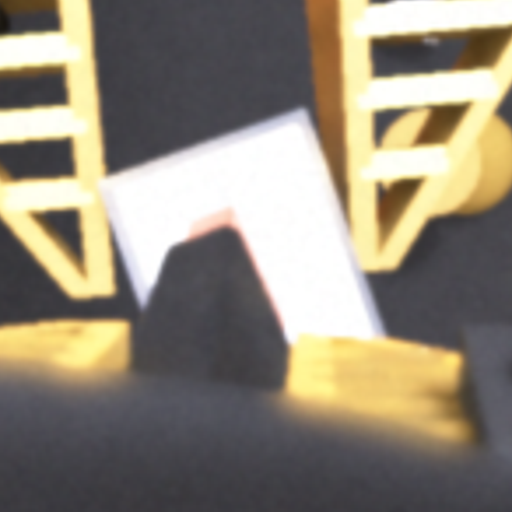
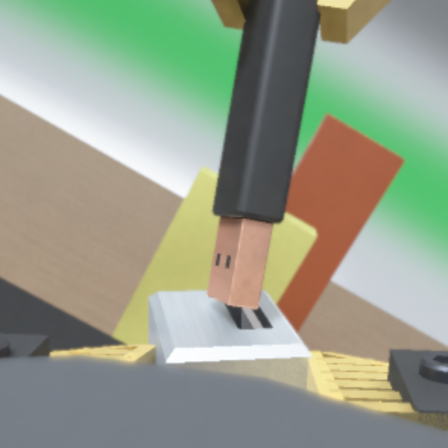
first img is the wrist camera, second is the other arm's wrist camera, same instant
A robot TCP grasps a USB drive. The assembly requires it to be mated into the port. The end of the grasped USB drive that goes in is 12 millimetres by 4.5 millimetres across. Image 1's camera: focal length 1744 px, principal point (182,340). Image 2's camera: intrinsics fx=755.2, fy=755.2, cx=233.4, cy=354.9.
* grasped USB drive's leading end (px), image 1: (238,270)
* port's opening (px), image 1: (214,302)
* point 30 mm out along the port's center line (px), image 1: (228,308)
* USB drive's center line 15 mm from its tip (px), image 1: (229,323)
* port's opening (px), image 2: (247,313)
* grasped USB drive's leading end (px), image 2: (231,302)
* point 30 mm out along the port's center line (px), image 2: (257,101)
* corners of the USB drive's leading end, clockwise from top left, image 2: (205,296), (233,300), (258,309), (227,305)
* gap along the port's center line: 0.0025 m
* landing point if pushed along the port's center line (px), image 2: (230,318)
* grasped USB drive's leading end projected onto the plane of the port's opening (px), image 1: (237,271)
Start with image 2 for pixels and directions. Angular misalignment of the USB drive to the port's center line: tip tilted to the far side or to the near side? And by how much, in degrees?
near side, 16°
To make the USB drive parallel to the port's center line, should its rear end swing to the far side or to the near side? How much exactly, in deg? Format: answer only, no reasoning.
near side, 16°
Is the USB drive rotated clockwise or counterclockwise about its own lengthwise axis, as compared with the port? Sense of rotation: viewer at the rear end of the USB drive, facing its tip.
counterclockwise
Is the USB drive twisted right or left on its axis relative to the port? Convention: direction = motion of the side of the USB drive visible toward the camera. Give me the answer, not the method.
right
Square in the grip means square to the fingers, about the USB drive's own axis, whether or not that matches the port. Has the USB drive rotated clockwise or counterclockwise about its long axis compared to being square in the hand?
counterclockwise
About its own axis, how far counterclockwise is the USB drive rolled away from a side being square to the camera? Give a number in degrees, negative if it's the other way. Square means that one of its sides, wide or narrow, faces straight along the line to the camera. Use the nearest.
17
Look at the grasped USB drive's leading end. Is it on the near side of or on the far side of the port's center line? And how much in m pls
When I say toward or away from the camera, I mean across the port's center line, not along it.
near side, 0.0025 m
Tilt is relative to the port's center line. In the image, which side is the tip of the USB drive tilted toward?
Left
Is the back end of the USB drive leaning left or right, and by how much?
Right, 8°
